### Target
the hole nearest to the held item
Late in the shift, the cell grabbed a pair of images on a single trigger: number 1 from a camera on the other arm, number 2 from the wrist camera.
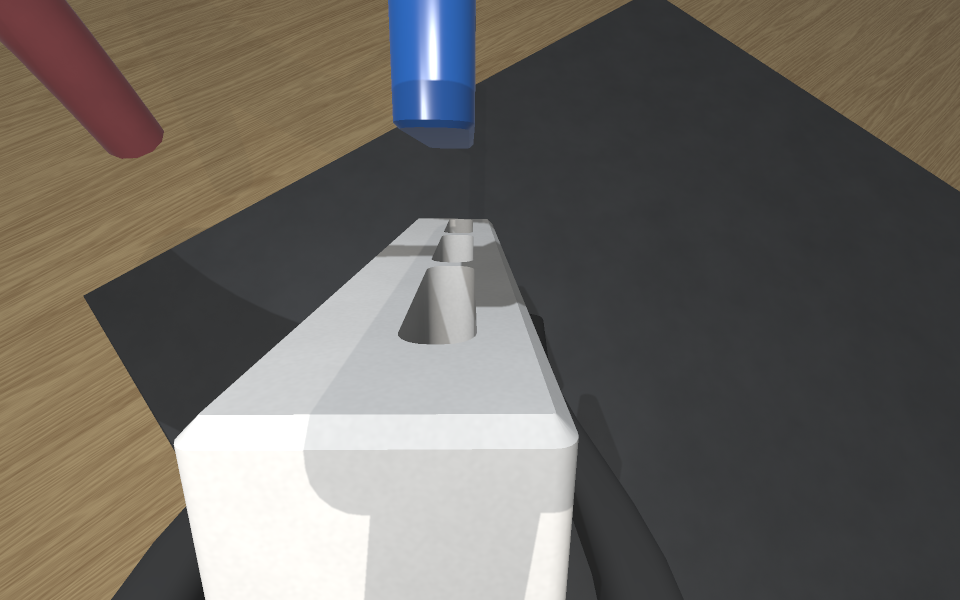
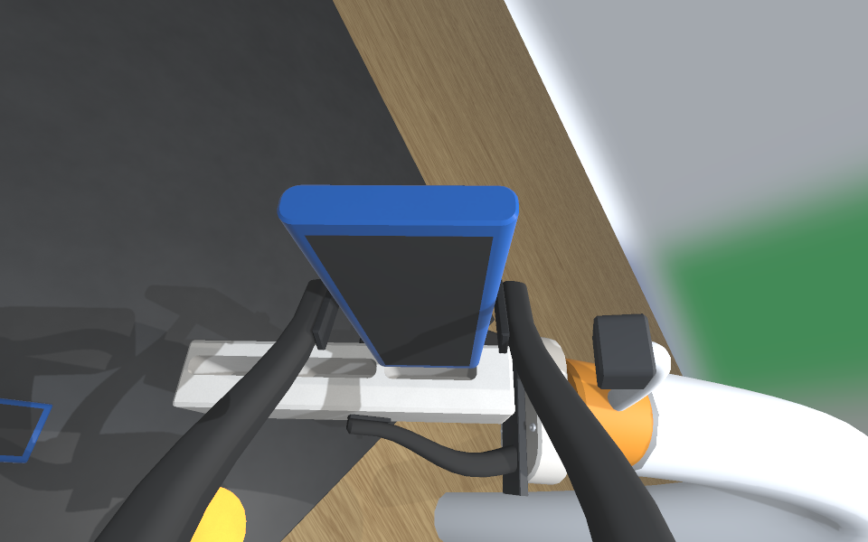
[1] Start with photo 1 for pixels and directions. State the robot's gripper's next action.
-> It's lined up and straight, so guide it straight in.
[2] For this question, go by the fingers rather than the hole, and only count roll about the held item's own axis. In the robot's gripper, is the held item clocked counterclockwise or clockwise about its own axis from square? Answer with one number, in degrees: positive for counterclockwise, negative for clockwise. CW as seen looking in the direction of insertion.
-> 0
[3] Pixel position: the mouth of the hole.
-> [445, 293]
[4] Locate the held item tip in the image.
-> [444, 141]
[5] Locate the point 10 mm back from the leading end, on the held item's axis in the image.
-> [443, 76]
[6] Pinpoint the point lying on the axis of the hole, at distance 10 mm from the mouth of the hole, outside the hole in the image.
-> [445, 239]
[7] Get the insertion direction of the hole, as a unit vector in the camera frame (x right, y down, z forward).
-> [-0.01, 0.96, 0.28]
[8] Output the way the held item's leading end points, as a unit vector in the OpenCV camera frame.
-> [-0.01, 0.96, 0.28]
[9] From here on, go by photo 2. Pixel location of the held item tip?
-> [428, 357]
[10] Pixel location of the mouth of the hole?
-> [430, 369]
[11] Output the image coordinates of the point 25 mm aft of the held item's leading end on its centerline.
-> [425, 343]
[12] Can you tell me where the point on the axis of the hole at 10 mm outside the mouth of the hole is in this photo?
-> [429, 365]
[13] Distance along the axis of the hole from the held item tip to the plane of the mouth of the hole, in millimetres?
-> 26.6 mm
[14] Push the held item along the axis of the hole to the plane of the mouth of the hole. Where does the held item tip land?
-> [430, 369]
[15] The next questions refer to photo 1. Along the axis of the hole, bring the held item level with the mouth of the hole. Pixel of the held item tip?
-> [445, 293]
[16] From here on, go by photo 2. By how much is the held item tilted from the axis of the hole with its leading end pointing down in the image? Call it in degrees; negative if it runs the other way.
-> 0
